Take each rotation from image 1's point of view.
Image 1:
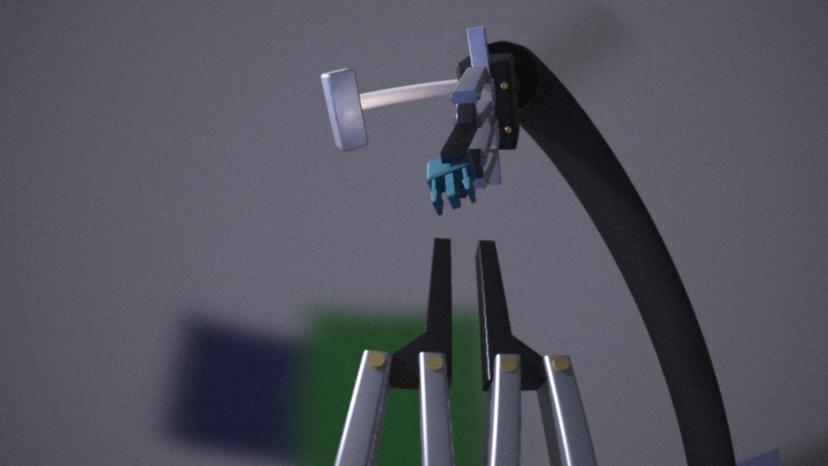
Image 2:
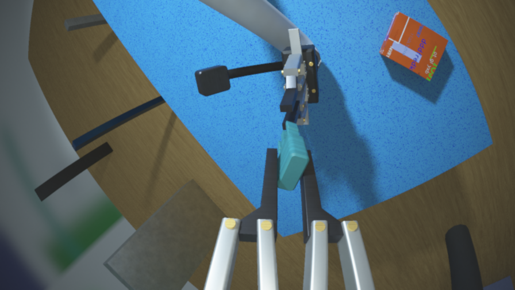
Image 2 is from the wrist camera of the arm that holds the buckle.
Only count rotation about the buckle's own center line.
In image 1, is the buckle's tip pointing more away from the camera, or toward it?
Toward

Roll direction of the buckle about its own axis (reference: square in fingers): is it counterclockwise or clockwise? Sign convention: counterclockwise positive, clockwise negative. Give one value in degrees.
+15

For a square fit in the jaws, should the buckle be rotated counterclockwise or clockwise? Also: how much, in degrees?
15 degrees clockwise
